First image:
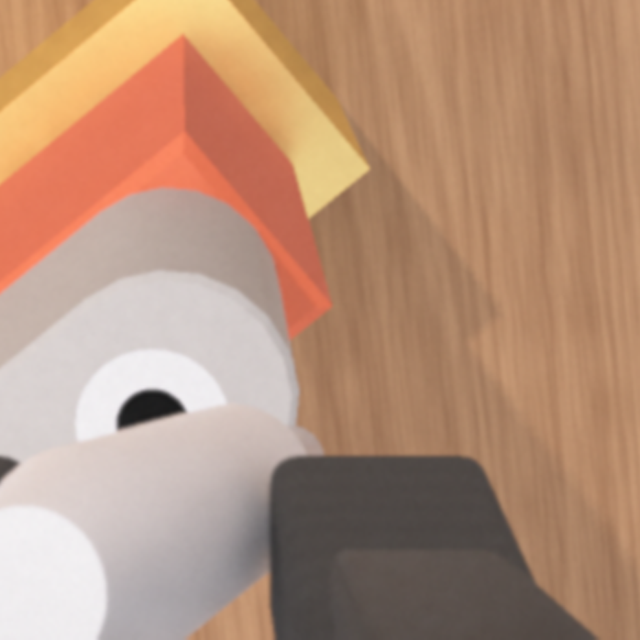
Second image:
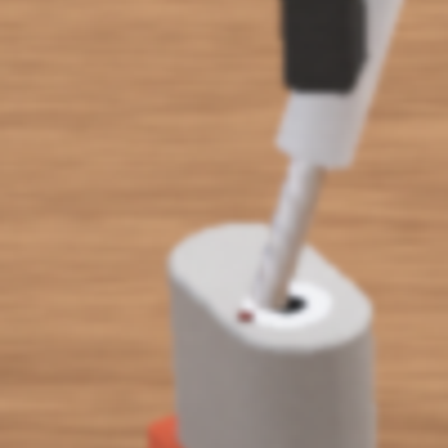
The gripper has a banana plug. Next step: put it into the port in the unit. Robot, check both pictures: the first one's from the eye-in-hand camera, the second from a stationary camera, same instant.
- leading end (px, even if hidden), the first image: (292, 459)
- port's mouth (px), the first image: (152, 423)
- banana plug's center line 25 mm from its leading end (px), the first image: (202, 504)
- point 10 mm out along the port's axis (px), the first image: (150, 487)
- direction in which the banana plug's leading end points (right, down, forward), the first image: [0.24, 0.16, 0.96]
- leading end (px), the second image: (265, 306)
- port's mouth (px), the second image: (287, 305)
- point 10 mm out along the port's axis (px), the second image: (284, 224)
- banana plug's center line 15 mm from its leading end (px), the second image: (305, 177)
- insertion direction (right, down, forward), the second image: [0.00, 0.92, 0.38]
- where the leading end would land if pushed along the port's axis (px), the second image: (267, 343)
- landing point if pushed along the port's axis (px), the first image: (287, 431)
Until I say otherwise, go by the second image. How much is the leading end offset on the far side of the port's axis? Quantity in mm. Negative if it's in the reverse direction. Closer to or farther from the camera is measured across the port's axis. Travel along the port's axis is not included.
-7.9
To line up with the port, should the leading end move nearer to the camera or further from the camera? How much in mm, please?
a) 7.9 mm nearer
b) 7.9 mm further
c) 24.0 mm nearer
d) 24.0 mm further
b
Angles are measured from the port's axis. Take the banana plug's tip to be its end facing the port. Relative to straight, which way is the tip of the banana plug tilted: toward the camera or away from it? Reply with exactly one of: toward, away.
toward
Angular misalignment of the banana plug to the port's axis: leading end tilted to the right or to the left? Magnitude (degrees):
19 degrees left
